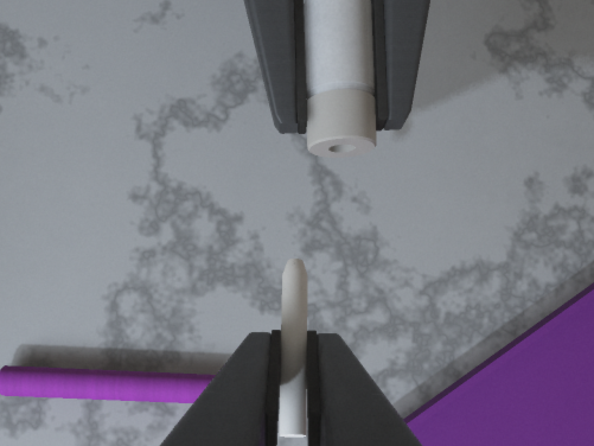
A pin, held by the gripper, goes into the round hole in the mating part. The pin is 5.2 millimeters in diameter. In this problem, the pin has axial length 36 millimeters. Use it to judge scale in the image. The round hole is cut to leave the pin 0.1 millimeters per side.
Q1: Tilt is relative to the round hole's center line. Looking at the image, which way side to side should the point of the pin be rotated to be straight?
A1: Left

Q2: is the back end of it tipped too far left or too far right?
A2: left

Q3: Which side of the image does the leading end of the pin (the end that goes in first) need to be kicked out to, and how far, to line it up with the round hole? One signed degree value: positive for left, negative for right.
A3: 2.1°

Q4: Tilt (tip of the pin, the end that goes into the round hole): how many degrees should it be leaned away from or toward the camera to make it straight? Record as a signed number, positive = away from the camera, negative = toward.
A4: -14.0°

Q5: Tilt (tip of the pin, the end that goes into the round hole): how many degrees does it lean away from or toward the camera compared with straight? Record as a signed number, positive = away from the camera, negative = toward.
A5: 14.0°

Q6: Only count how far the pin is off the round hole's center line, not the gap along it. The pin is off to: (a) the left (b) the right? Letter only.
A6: a

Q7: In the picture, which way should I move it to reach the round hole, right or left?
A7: right
